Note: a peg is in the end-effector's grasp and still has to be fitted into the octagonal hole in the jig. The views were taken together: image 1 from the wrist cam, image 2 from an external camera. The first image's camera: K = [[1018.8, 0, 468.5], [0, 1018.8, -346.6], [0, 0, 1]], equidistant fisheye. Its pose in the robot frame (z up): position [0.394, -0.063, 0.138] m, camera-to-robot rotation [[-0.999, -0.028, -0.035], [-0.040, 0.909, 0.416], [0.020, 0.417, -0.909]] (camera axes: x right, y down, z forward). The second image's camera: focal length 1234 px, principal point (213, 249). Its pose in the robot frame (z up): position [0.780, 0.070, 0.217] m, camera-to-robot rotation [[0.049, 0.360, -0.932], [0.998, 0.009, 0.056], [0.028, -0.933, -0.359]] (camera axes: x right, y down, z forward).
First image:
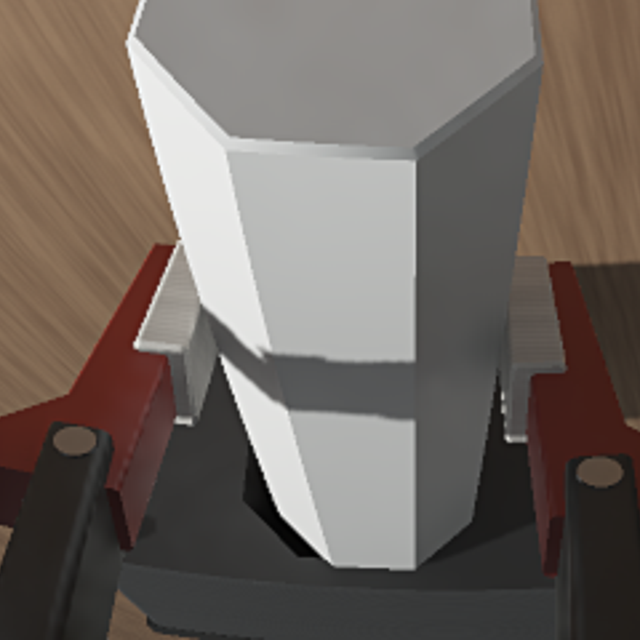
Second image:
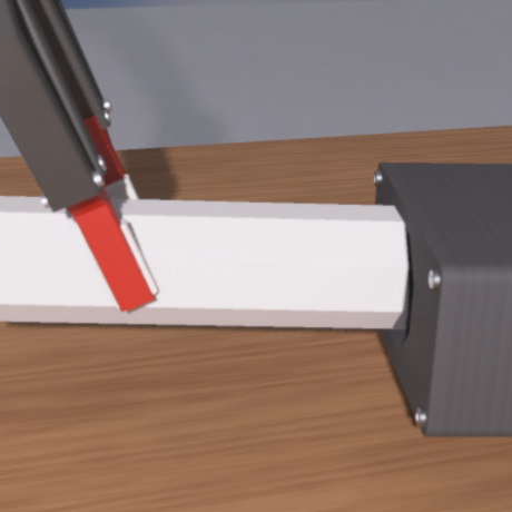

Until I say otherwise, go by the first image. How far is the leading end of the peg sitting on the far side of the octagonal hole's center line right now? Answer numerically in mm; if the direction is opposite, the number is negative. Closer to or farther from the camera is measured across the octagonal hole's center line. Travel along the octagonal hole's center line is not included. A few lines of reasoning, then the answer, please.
The first image: leading end at (376, 486), octagonal hole at (346, 471)
The second image: leading end at (395, 267), octagonal hole at (399, 283)
Let g be the gap along the axis, d the offset away from the first image's camera, and s the offset to the right in the first image
s ≈ 5.7 mm
In the first image it looks -4.1 mm out along the axis: 0.33 g + 0.94 d - 0.03 s = -4.1
In the second image it looks 1.3 mm out along the axis: 0.98 g + 0.05 d + 0.2 s = 1.3
Solving: g = 0.4 mm, d = -4.3 mm
So: -4.3
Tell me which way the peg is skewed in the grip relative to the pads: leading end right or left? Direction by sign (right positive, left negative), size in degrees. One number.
0
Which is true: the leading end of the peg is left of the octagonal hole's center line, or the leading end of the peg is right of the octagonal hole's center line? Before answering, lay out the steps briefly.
Leading end at (376, 486), octagonal hole at (346, 471)
Gap along the axis ≈ 0.4 mm
Pushed straight in, it lands at (376, 487)
Its miss has a component of 28.1 px right
Scale that way ≈ 4.94 px/mm
Offset = 28.1 / 4.94 = 5.7 mm
So: right
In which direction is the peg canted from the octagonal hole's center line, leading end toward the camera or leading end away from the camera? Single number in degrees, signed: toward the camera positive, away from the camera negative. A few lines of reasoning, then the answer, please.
If it were straight, the peg would be seen about 19° from end-on
It's seen about 18° from end-on
Its back end leans 19 - 18 = 1° toward the camera, so its leading end points away from the camera
So: -1
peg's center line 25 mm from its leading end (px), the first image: (372, 449)
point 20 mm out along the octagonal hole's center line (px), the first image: (340, 439)
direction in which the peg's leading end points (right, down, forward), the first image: [-0.04, 0.90, 0.43]
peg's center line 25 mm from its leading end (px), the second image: (320, 265)
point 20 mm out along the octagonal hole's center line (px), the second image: (338, 283)
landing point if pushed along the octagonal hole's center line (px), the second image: (396, 267)
